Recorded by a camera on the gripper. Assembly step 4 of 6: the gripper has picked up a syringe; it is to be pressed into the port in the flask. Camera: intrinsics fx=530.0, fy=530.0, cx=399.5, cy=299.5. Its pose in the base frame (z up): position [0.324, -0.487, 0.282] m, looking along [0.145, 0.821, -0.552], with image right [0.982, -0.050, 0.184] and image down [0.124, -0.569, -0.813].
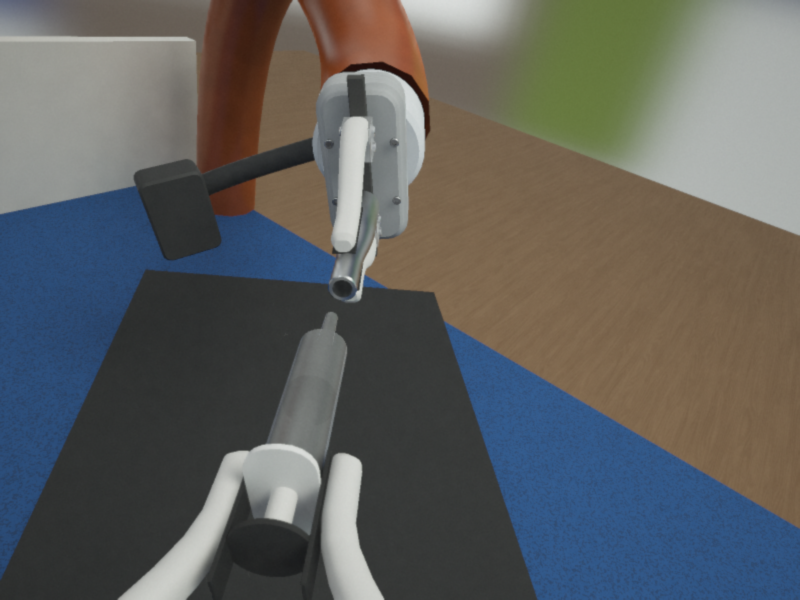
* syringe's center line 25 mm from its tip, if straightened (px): (320, 358)
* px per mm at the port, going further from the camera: 2.3
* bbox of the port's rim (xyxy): [332, 280, 352, 297]
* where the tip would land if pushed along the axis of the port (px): (333, 309)
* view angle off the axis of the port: 32°
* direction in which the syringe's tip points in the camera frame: [0.04, -0.53, 0.85]
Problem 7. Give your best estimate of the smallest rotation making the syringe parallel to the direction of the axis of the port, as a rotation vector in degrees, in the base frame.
[0, 0, 0]
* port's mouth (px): (342, 288)
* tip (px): (331, 317)
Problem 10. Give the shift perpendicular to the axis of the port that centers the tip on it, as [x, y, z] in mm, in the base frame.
[2.2, 0.1, 10.1]
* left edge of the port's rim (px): (332, 286)
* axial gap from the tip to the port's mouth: 5.0 mm
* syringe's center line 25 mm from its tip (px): (320, 357)
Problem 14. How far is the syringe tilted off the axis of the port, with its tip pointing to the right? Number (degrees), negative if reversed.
0
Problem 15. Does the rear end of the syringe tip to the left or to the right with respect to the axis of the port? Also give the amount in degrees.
0°
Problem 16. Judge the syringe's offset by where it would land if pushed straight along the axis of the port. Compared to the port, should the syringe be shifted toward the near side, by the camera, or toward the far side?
Toward the near side, 10.2 mm.
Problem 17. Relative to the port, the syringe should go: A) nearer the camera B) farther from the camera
A
